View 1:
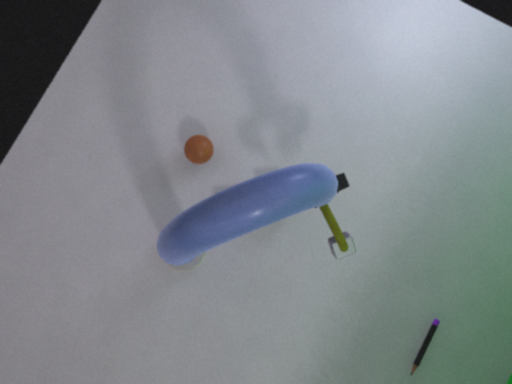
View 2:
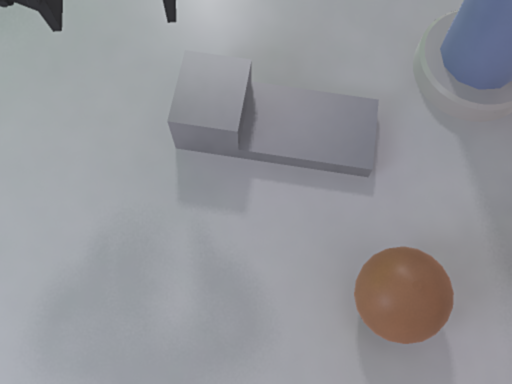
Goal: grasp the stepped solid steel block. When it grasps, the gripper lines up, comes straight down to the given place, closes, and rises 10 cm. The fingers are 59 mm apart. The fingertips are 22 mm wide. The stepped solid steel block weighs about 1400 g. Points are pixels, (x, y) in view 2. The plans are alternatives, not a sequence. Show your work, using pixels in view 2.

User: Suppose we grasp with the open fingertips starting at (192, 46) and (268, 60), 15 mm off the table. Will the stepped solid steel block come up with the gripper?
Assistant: Way in: clear.
Between the pads: nothing. They close 10 mm to the side of it.
Answer: No

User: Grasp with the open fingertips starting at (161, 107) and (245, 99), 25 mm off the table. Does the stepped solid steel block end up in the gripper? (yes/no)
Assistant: Way in: a finger hits the stepped solid steel block at (244, 73).
Answer: no
